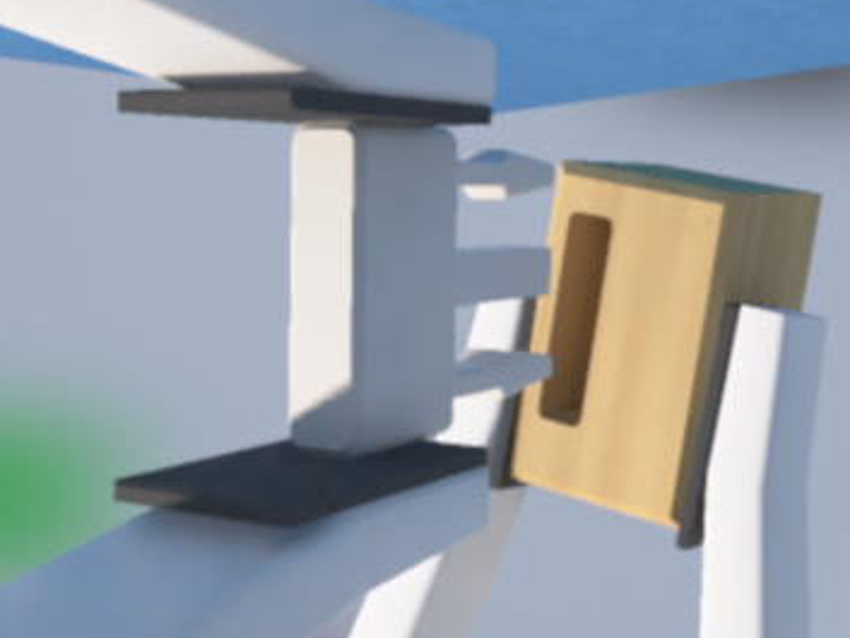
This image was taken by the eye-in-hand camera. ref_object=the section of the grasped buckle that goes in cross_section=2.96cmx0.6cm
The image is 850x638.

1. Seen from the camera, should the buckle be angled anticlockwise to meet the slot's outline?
No
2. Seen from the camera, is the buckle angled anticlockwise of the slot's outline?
Yes
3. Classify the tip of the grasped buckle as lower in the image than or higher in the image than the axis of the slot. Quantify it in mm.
7.3 mm higher
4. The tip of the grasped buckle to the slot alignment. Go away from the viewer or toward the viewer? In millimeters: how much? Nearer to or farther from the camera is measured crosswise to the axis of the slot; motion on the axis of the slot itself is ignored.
8.6 mm away
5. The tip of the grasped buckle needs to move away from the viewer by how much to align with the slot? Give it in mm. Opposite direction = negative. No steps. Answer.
8.6
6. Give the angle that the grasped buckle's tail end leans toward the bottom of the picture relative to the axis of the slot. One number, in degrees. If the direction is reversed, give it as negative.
0
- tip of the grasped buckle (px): (531, 269)
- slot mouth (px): (574, 319)
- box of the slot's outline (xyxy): [536, 209, 614, 429]
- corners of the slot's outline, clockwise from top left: (570, 209), (614, 218), (579, 429), (536, 417)
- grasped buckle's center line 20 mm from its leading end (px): (448, 277)
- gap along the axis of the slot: 27.4 mm
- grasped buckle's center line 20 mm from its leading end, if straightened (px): (448, 277)
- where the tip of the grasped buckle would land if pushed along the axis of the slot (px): (622, 261)
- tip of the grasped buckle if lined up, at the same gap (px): (480, 335)
